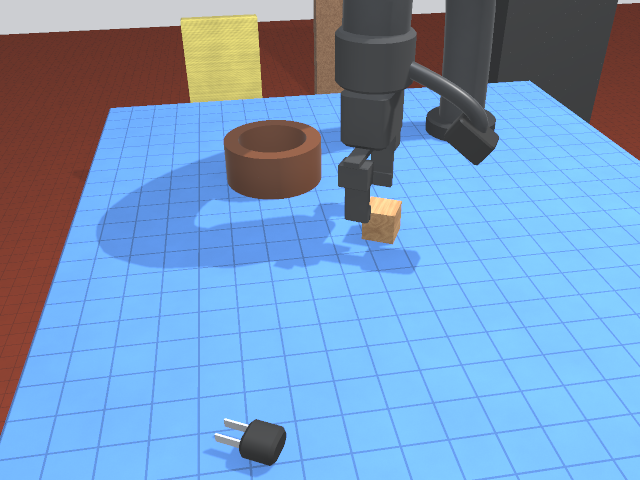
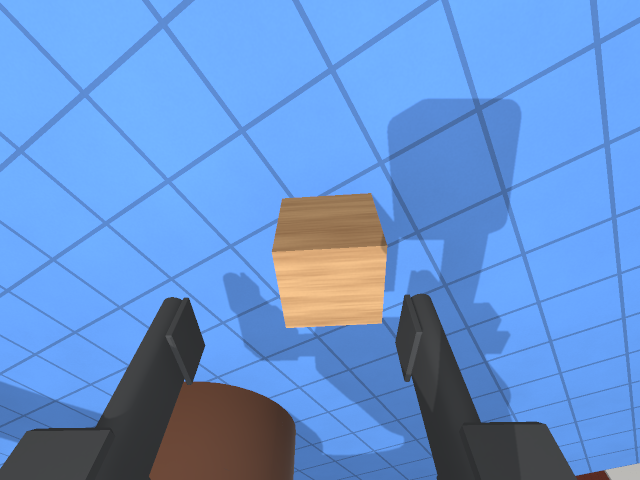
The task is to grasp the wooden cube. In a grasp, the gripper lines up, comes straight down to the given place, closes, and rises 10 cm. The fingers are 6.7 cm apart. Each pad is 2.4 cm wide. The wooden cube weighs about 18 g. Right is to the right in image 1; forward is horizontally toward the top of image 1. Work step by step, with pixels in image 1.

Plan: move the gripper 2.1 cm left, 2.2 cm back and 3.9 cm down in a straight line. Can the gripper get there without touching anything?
Path of the gripper's tip: (369, 200) to (348, 246)
Height above the table: 2.8 cm to -1.1 cm
After 3.6 cm, a finger hits the table at (353, 254).
Answer: No.
